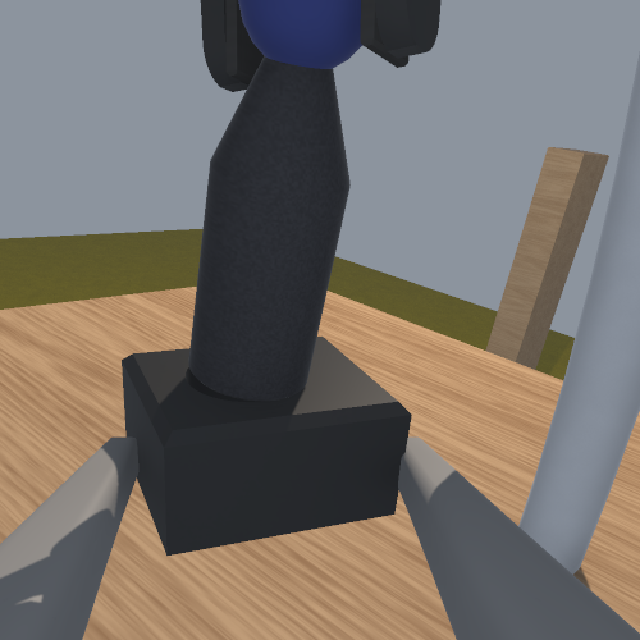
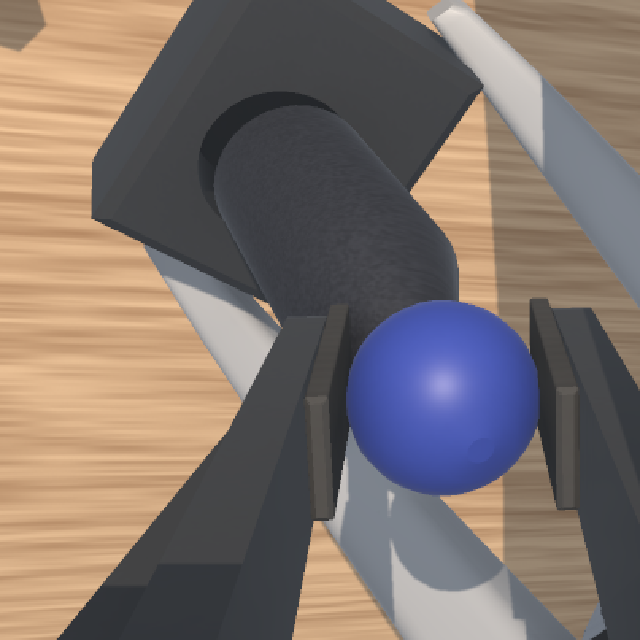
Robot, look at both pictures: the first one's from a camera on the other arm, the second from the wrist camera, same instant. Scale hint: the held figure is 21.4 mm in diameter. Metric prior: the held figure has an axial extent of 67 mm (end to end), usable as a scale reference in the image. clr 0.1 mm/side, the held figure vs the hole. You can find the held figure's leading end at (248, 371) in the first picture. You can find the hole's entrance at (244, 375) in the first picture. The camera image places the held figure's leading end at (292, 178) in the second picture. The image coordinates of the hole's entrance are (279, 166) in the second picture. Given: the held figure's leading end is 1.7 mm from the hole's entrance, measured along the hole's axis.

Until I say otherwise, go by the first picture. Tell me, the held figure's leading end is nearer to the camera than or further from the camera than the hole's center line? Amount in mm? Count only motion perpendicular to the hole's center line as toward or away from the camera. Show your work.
The first picture: leading end at (248, 371), hole at (244, 375)
The second picture: leading end at (292, 178), hole at (279, 166)
Let g be the gap along the axis, d the offset away from the first picture's camera, and s the offset to the right in the first picture
s ≈ 0.5 mm
In the first picture it looks 0.8 mm out along the axis: 0.91 g + 0.41 d = 0.8
In the second picture it looks 2.0 mm out along the axis: 0.4 g - 0.85 d - 0.35 s = 2.0
Solving: g = 1.7 mm, d = -1.8 mm
Answer: nearer, 1.8 mm
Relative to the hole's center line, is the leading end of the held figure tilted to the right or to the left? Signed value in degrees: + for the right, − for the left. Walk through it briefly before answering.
Leading end at (248, 371)
50 mm back along its center line: (300, 52)
If it were straight, that would be at (260, 46)
The difference has a component of 39.1 px to the right
At about 7.13 px/mm, that's 39.1 / 7.13 = 5.5 mm
Its tail end leans asin(5.5 / 50) = 6° that way, so its leading end points to the left
Answer: -6
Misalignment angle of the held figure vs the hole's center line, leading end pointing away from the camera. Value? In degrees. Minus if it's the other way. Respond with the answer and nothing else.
+5
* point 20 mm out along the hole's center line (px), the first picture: (248, 266)
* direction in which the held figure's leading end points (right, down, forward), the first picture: [-0.15, 0.81, 0.57]
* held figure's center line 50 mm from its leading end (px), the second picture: (418, 361)
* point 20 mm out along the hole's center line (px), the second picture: (298, 229)
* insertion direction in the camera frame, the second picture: [-0.28, -0.44, 0.85]
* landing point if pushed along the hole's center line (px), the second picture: (290, 174)
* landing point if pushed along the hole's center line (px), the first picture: (247, 380)
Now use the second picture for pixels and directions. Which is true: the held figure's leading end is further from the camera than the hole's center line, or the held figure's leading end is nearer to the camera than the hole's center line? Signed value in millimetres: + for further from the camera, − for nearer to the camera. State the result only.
+1.5
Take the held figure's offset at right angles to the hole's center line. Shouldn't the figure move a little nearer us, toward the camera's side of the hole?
Yes
